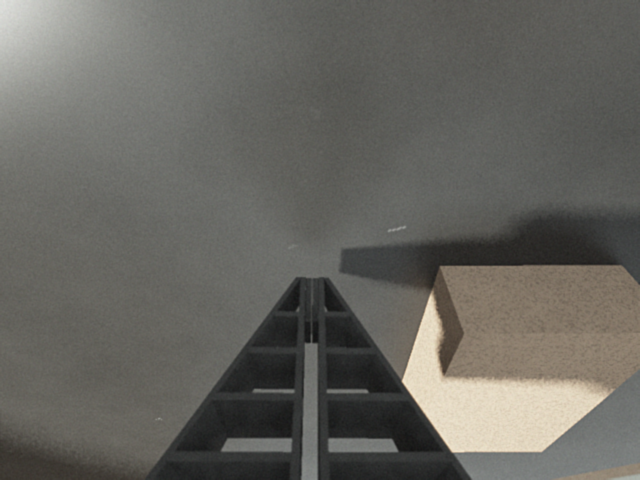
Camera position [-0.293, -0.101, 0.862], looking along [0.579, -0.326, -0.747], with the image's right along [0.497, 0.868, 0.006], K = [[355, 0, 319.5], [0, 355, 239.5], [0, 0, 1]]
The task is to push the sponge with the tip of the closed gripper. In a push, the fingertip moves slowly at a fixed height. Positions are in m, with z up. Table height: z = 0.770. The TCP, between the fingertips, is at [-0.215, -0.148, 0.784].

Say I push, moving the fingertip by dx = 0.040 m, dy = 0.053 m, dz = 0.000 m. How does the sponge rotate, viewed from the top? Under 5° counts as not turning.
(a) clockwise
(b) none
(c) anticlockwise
a

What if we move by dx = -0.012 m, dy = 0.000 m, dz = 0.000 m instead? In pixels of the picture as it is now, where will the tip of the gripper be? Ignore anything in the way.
[291, 267]

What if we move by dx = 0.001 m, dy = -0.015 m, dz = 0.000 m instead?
[276, 305]

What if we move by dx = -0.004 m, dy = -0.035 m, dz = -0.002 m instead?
[225, 310]
